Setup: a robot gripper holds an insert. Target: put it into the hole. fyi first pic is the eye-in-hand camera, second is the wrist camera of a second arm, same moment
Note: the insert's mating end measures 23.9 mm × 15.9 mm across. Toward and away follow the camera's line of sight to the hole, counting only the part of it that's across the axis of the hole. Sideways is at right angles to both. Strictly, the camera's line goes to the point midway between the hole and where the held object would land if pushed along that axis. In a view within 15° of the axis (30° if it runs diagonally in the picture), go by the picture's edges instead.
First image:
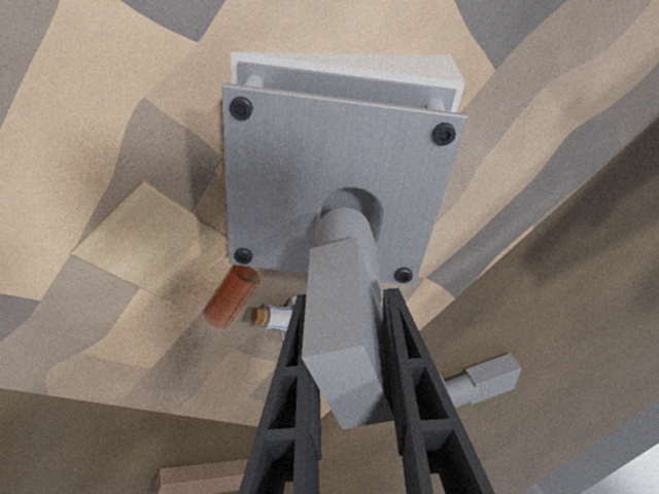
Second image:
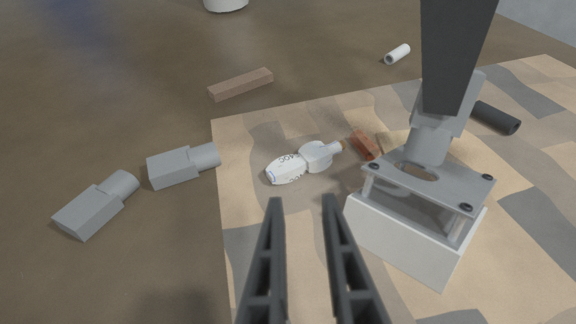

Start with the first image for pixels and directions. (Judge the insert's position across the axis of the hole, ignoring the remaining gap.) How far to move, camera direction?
1.0 mm away from the camera.
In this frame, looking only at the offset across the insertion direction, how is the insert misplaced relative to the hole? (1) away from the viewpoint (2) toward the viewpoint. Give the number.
2
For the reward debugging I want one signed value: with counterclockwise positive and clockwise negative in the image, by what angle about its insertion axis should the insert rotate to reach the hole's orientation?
-24°
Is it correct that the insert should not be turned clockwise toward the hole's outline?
No
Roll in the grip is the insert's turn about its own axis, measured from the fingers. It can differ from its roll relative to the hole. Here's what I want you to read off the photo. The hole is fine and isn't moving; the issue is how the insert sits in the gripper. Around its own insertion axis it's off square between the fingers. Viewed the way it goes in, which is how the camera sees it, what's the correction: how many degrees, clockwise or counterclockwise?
14 degrees clockwise
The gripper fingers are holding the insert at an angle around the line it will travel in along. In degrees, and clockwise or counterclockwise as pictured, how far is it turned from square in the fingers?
14 degrees, counterclockwise
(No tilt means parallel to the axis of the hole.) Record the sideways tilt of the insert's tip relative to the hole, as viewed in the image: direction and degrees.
Left, 2°
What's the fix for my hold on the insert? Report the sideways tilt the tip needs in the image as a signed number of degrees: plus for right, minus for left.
2°
